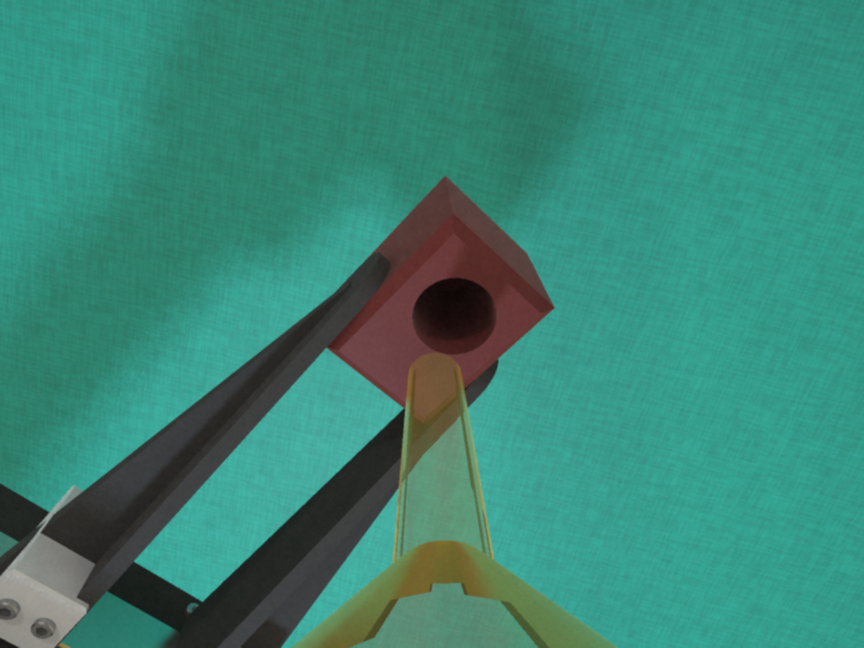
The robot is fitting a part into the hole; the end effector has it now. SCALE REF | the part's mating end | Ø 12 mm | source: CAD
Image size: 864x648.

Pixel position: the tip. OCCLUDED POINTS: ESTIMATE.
(434, 376)

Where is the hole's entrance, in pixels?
(454, 317)

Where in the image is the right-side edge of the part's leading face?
(461, 374)

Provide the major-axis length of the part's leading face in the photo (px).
53

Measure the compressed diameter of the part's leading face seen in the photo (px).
46

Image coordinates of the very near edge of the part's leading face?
(432, 352)

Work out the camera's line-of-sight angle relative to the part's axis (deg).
30

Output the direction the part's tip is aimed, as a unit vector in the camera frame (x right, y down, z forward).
[0.01, -0.42, 0.91]

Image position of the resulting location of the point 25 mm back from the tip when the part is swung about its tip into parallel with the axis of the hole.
(439, 463)

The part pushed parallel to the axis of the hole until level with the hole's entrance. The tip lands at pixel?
(433, 358)

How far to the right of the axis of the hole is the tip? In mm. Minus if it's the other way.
-4.5

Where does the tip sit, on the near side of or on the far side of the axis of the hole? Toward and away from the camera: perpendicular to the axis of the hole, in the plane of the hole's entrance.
far side

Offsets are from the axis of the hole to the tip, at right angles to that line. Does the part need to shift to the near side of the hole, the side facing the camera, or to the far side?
near

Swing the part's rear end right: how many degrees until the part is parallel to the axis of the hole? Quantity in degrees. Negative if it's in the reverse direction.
0
